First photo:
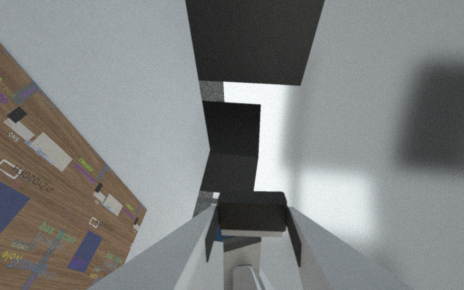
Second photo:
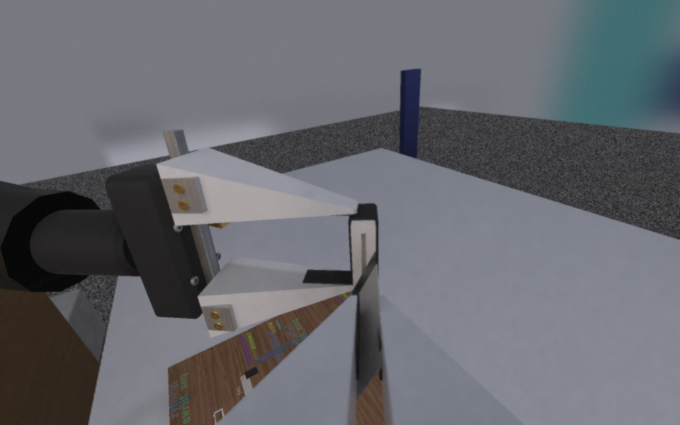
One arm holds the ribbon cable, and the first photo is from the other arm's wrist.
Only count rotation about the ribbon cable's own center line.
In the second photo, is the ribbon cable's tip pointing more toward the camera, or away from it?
Away
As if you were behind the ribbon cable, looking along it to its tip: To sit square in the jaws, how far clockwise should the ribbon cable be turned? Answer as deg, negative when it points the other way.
-26
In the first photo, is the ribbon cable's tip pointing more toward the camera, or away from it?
Toward
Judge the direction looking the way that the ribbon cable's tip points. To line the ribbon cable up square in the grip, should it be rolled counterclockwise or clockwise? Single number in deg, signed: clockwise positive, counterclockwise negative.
-26
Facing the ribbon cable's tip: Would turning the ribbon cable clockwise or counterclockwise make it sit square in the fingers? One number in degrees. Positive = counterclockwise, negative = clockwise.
-26
